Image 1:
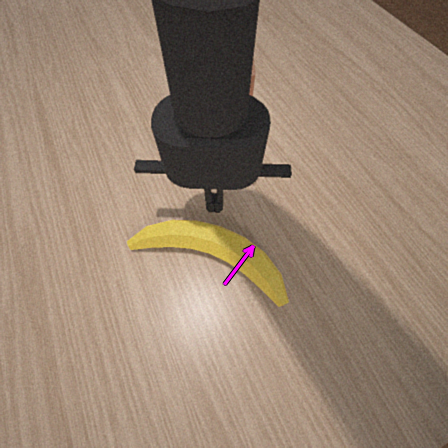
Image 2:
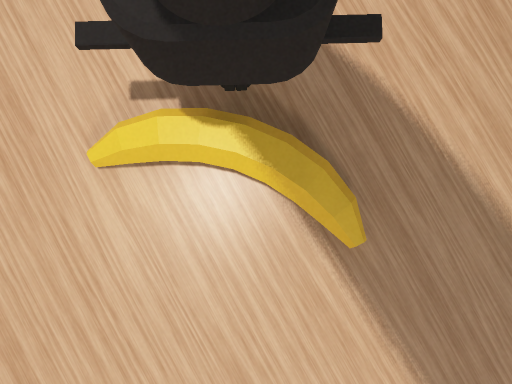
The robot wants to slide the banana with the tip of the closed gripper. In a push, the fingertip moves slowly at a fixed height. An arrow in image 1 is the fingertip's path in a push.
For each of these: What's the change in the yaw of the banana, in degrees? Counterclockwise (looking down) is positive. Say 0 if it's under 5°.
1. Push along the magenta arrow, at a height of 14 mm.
27
